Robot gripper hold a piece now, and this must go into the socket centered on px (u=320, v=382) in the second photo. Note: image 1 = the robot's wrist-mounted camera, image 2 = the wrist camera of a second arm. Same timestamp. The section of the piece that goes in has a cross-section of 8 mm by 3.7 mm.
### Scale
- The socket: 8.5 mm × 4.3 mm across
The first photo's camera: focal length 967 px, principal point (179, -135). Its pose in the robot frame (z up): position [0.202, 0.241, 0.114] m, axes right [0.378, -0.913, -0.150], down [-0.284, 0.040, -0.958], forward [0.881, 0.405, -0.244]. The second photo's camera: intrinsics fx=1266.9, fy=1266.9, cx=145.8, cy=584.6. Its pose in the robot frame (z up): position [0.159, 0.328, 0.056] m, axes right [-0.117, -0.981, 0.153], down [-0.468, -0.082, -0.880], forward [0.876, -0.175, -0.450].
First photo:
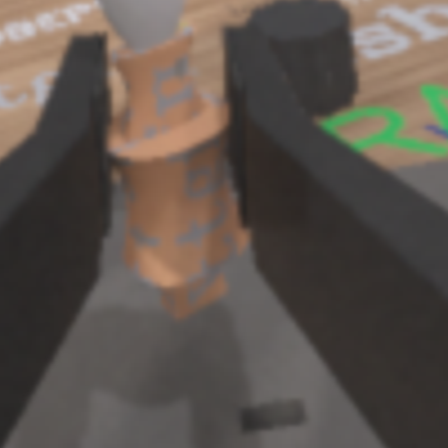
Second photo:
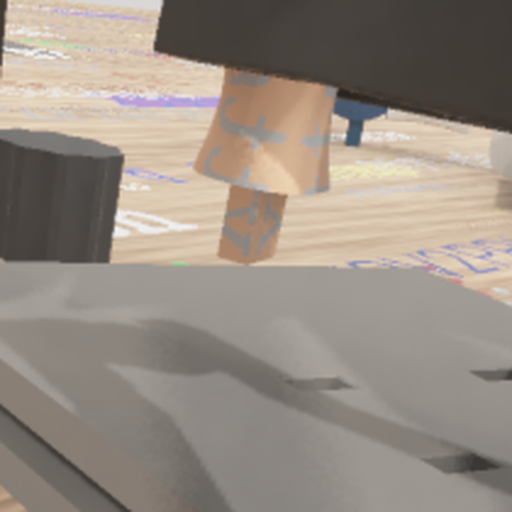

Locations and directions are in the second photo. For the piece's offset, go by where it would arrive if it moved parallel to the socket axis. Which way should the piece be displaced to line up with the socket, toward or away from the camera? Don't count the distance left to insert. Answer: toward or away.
toward

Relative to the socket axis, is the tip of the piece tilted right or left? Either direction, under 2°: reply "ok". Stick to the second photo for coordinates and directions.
ok

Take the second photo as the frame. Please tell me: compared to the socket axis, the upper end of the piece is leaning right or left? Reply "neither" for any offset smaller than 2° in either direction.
neither

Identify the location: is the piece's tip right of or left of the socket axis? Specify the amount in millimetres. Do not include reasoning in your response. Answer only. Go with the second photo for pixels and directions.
Left, 11.2 mm

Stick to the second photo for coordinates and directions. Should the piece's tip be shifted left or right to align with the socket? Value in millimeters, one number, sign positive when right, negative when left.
11.2

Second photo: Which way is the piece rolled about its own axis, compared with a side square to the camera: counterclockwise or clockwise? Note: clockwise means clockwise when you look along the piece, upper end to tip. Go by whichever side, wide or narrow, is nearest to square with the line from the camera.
Clockwise

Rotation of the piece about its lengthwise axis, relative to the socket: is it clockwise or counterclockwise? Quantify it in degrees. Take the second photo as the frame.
Counterclockwise, 30°

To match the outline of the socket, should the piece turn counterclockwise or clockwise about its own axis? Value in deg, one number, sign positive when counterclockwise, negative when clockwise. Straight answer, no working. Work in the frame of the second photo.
-30

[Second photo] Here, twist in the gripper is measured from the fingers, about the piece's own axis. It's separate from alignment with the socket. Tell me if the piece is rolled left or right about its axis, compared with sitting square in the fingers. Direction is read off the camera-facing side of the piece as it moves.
Right
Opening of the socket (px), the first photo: (272, 413)
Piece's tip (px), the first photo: (194, 300)
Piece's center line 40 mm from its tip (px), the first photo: (150, 28)
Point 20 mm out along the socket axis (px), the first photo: (251, 282)
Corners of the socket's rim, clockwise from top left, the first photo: (238, 405), (301, 395), (307, 421), (241, 431)
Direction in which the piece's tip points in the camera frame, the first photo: [0.14, 0.96, 0.25]
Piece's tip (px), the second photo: (246, 257)
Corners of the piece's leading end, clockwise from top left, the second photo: (216, 257), (245, 249), (274, 257), (246, 266)
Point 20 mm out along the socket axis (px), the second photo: (359, 208)
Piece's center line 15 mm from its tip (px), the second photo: (273, 119)
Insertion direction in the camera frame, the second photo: [-0.15, 0.88, 0.45]
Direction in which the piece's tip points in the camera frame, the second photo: [-0.16, 0.88, 0.45]
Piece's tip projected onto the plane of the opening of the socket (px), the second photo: (226, 361)
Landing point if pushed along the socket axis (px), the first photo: (208, 375)
